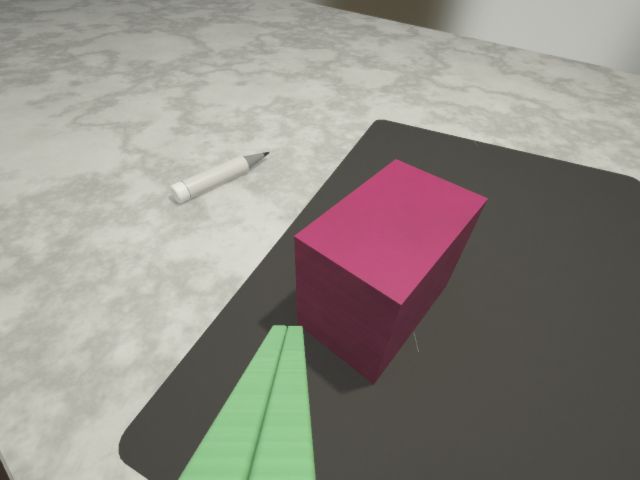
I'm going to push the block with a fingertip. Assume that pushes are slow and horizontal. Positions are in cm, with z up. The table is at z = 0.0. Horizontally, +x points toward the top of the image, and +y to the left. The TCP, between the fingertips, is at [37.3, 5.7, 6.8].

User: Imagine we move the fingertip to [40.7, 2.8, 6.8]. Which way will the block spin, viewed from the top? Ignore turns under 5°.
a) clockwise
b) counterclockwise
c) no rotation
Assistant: c

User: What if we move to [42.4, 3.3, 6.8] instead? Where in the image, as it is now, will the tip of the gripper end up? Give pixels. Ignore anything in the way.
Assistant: [337, 253]

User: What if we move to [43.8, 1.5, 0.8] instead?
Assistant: [357, 298]
